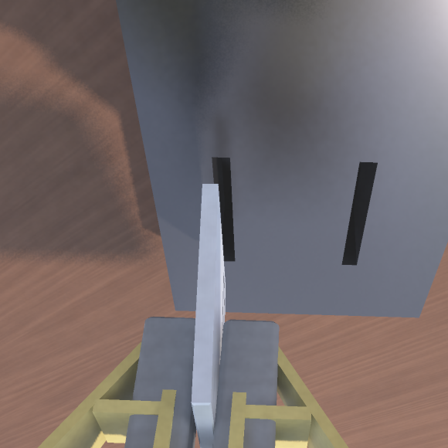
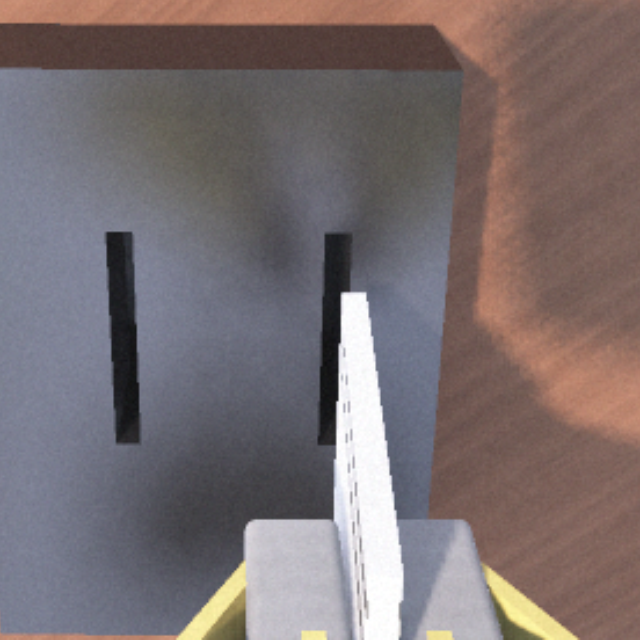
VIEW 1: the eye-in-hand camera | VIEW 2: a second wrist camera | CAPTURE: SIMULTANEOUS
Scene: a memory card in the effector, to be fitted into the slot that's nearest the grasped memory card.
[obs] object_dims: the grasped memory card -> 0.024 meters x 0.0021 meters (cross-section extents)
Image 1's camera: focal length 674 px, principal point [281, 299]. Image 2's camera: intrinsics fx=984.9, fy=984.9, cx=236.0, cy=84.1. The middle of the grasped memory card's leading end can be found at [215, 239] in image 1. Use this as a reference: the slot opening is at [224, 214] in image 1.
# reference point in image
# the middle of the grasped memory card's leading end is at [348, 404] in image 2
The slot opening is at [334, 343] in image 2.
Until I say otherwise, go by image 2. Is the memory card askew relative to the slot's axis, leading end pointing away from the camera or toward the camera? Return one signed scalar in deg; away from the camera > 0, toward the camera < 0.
0.5
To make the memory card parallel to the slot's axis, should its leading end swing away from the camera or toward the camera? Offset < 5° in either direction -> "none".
none
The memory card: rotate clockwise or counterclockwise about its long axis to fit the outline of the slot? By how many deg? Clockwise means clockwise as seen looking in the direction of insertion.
0.0°
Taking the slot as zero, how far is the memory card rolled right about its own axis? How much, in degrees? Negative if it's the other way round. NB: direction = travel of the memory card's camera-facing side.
0.0
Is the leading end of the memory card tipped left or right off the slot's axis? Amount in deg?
2.4° right
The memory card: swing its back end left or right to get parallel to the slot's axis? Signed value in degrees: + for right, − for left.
2.4
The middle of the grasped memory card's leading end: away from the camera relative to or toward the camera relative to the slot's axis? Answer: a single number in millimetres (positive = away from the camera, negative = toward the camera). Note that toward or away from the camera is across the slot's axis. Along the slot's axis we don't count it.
2.3
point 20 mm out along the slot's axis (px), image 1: [215, 323]
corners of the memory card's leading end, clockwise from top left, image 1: [202, 182], [218, 182], [225, 285], [212, 285]
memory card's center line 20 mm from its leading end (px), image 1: [211, 358]
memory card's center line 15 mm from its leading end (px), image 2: [359, 525]
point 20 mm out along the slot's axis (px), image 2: [355, 488]
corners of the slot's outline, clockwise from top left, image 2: [324, 232], [352, 232], [343, 445], [317, 445]
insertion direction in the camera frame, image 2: [0.01, -0.33, 0.94]
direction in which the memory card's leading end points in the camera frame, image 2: [0.05, -0.33, 0.94]
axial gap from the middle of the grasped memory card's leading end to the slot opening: 6.7 mm
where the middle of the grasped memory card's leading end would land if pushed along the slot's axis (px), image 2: [342, 362]
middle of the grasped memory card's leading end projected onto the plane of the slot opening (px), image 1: [218, 204]
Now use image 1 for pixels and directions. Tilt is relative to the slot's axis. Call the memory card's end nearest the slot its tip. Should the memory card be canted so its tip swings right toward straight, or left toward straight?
Right
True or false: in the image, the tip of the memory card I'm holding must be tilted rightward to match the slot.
True
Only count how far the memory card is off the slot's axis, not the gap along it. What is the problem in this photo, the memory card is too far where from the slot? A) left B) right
A
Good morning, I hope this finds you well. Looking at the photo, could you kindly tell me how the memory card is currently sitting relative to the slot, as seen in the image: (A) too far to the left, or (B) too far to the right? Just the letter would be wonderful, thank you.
A
